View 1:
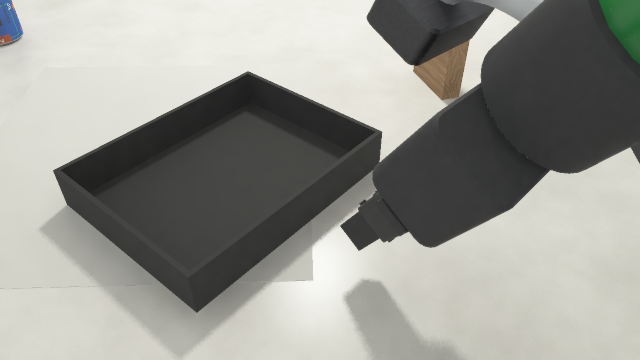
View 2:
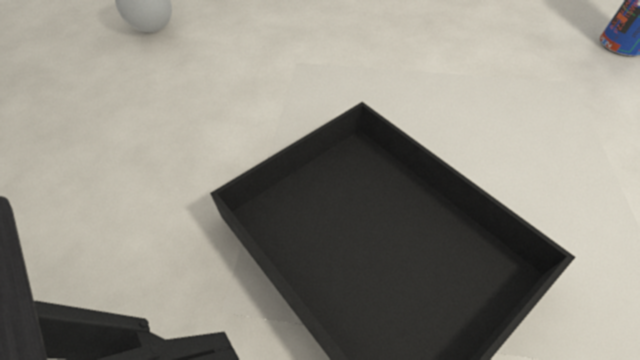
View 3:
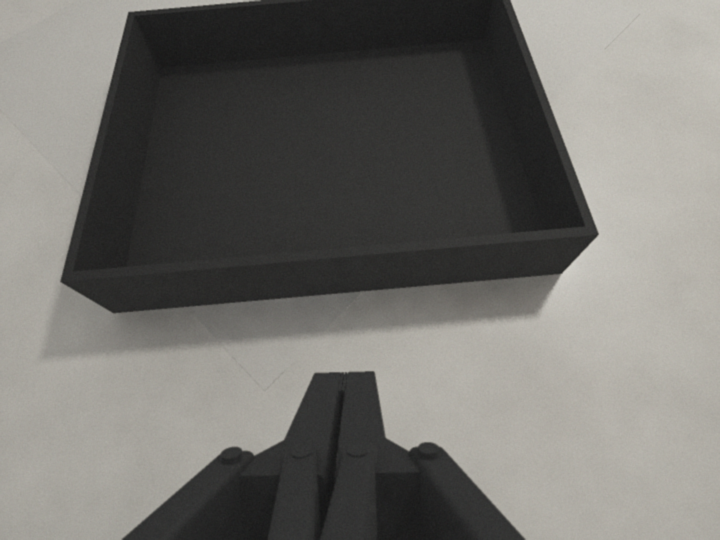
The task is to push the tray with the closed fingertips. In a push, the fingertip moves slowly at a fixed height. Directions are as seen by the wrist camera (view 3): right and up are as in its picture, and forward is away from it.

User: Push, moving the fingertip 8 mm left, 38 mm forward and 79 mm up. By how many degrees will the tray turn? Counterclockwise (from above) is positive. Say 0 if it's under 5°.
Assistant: 0
